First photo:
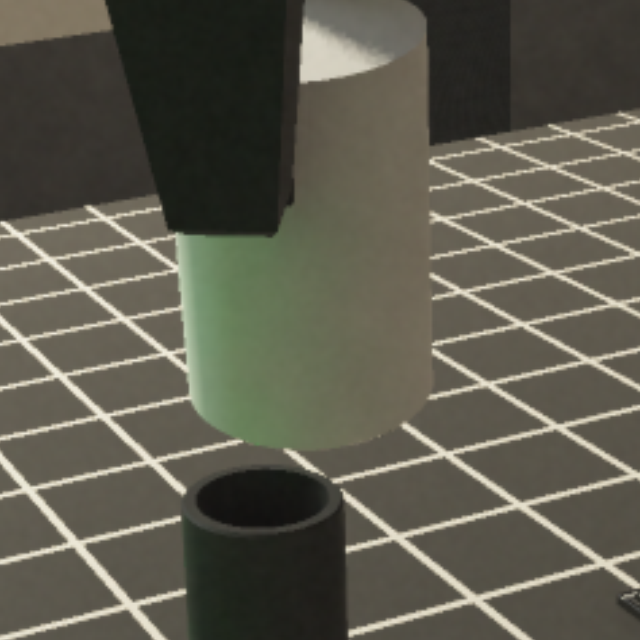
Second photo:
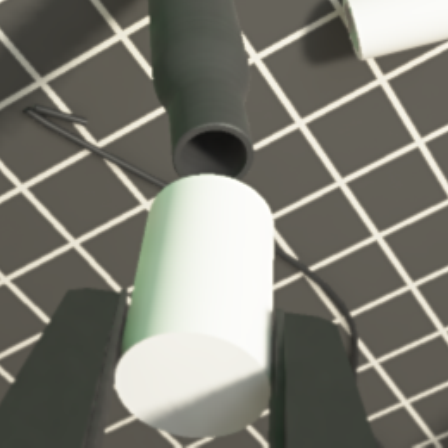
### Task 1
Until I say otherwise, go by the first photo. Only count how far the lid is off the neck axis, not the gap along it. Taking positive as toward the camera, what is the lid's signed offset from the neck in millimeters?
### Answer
+1.8 mm

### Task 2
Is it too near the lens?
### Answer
Yes

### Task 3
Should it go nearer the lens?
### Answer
No

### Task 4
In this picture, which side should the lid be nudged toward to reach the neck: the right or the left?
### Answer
It should be nudged toward the left.

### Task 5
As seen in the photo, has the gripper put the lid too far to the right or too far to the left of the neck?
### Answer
It has put it too far to the right.

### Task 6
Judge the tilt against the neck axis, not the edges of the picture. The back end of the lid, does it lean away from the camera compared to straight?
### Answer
No

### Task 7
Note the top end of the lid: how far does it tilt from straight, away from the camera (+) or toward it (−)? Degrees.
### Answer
-9°
